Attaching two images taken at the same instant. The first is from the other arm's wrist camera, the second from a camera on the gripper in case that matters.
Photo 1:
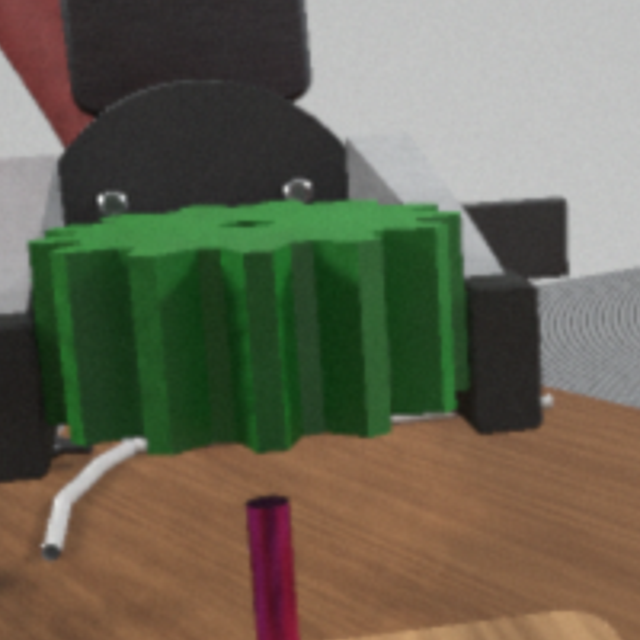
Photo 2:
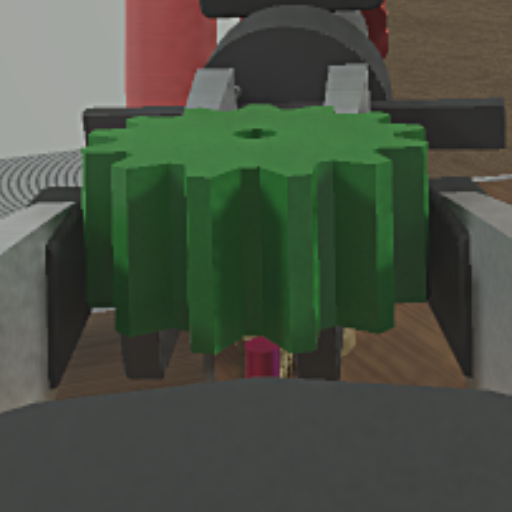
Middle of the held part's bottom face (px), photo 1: (260, 398)
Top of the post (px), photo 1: (267, 501)
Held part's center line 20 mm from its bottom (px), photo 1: (247, 229)
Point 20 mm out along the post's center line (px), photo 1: (254, 335)
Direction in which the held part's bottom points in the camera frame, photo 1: [0.05, 0.97, 0.23]
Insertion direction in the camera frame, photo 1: [0.05, 0.97, 0.23]
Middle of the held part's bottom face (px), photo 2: (258, 276)
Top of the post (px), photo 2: (262, 344)
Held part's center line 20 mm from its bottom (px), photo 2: (255, 138)
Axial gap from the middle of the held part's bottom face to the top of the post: 11.6 mm
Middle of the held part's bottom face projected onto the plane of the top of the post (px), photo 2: (260, 356)
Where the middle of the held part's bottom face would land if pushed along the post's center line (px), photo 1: (267, 491)
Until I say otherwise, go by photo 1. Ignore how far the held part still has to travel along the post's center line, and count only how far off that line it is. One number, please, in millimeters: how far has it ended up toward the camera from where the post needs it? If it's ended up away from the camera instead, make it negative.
-4.0 mm
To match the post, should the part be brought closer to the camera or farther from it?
Closer
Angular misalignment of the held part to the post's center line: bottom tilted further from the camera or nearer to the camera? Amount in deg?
0.0 degrees
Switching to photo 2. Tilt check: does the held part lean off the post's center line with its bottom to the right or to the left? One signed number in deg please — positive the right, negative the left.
0.0
